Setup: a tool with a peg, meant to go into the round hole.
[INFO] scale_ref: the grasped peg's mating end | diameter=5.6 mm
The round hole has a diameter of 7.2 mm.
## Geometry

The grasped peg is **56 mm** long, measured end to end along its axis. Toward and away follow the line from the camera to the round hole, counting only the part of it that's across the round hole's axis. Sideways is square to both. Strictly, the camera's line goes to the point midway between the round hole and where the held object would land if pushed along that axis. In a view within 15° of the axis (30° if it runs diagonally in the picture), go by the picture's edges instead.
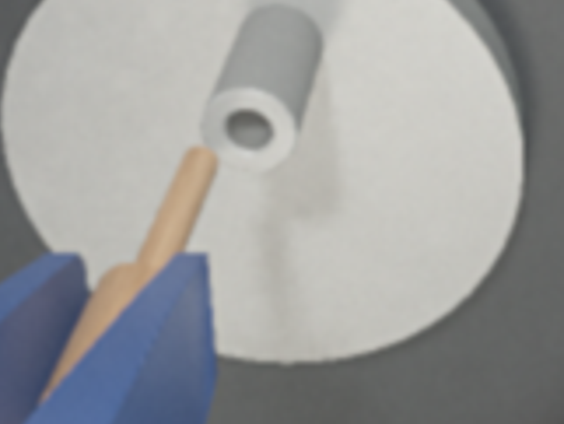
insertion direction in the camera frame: [0.01, -0.53, 0.85]
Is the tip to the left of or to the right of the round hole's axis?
left
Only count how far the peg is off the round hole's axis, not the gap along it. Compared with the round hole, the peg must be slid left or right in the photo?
Right
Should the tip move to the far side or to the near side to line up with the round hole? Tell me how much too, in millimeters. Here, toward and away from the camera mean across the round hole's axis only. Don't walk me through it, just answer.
near side, 5 mm
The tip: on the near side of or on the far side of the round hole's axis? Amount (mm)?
far side, 5 mm
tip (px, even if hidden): (202, 159)
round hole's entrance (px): (248, 132)
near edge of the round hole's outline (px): (255, 113)
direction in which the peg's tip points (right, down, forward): [0.04, -0.55, 0.83]
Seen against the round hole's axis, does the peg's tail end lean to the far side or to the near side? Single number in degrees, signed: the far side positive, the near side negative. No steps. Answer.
2
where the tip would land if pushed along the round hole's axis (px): (207, 146)
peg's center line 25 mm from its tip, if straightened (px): (162, 256)
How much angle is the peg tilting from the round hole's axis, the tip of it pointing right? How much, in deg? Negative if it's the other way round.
1
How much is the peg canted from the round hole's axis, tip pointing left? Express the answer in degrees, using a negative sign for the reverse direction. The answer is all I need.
-1
